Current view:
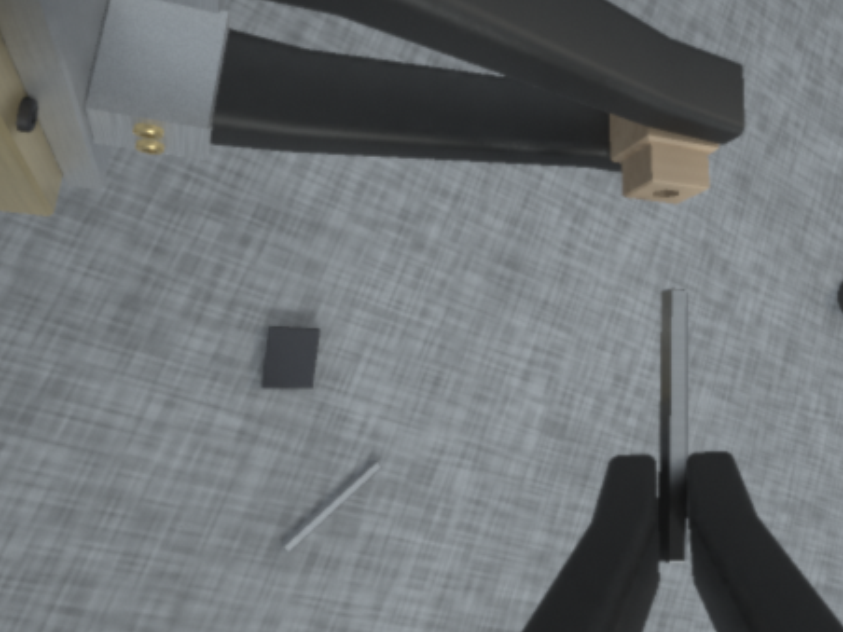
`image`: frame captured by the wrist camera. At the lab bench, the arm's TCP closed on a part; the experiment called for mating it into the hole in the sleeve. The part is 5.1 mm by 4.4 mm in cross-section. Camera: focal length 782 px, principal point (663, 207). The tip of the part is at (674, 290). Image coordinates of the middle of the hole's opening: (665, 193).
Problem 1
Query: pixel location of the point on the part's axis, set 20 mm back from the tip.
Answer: (673, 406)

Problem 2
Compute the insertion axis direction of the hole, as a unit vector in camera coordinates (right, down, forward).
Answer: [-0.04, -0.96, 0.26]

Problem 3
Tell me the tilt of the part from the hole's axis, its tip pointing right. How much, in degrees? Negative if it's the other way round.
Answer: 3

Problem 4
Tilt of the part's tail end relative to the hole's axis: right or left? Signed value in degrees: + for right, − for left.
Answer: -3

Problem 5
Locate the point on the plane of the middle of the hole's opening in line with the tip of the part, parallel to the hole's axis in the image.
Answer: (671, 194)

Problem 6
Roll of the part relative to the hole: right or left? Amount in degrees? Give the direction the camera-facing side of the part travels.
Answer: Unclear from this view: somewhere between 27 degrees left and 4 degrees right. A closer look or another angle would help.

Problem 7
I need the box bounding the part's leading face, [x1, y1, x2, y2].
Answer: [661, 288, 688, 292]

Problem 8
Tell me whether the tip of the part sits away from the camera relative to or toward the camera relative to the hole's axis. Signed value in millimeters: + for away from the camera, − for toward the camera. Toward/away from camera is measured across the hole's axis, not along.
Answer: 0.6

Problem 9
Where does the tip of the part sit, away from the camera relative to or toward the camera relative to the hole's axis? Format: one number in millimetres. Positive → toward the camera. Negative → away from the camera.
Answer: -0.6

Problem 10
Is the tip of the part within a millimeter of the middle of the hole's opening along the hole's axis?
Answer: no

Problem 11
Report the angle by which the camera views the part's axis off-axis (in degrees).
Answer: 80 degrees

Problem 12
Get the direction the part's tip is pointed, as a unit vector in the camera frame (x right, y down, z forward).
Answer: [0.01, -0.96, 0.28]

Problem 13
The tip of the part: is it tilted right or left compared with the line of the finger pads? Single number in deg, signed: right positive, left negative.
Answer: 3

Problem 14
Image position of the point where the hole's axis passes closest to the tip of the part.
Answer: (669, 290)

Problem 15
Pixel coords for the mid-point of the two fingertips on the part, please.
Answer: (672, 490)

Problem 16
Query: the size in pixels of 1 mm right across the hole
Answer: 5.5
